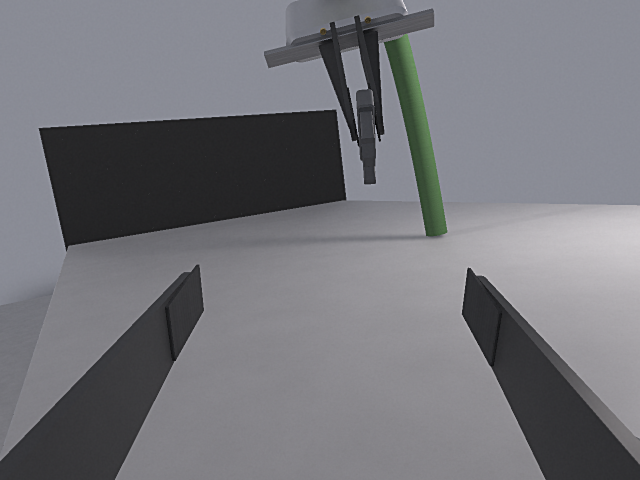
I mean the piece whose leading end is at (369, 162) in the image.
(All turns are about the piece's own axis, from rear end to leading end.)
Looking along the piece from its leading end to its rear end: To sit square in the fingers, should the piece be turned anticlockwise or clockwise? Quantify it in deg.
6° anticlockwise
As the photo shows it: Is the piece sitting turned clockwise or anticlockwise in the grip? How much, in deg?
6° clockwise
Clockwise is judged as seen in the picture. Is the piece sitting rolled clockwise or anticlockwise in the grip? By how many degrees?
6° clockwise
